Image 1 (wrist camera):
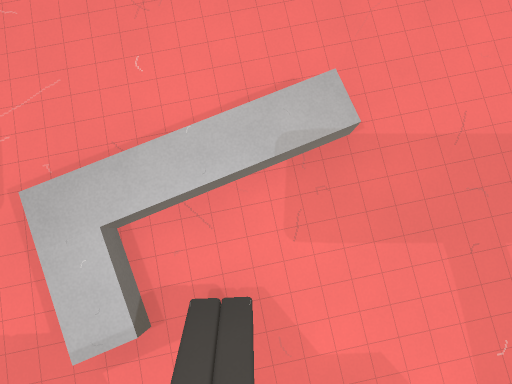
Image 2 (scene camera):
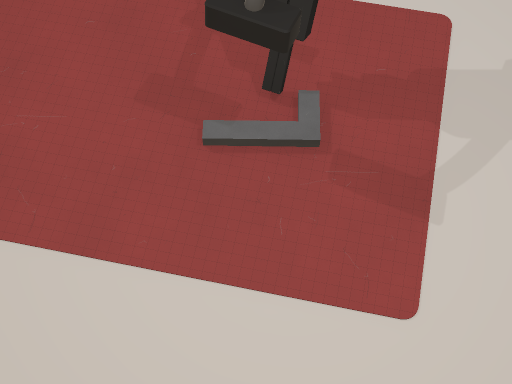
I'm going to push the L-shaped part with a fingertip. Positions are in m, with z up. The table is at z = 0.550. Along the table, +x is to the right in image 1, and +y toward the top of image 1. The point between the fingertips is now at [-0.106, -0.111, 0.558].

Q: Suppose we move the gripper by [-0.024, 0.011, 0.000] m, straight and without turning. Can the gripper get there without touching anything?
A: No

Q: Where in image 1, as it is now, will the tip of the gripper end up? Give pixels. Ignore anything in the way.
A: [137, 270]

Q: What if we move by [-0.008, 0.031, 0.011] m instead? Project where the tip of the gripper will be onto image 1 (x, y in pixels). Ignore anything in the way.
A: [190, 197]
